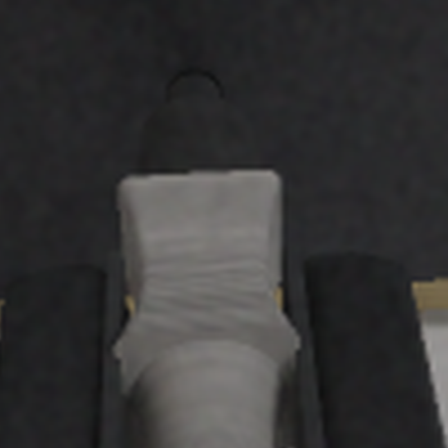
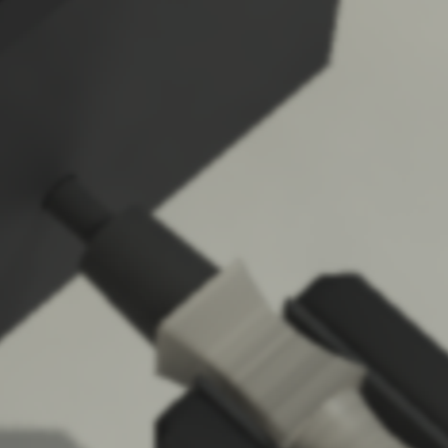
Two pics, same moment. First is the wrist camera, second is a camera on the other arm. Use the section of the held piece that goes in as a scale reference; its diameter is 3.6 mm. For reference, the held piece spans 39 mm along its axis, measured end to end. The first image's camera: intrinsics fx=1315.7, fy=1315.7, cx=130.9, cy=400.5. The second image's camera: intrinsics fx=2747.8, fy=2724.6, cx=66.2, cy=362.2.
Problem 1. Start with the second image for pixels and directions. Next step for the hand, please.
It's lined up and straight, so push it straight in.
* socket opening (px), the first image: [193, 94]
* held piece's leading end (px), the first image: [193, 94]
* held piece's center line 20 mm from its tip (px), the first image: [203, 279]
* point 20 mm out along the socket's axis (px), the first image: [201, 279]
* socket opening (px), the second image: [59, 193]
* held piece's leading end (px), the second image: [60, 193]
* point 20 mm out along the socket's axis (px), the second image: [229, 348]
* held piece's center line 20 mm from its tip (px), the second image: [231, 348]
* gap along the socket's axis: 0.2 mm
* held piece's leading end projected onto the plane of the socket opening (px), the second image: [58, 192]
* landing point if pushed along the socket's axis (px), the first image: [193, 93]
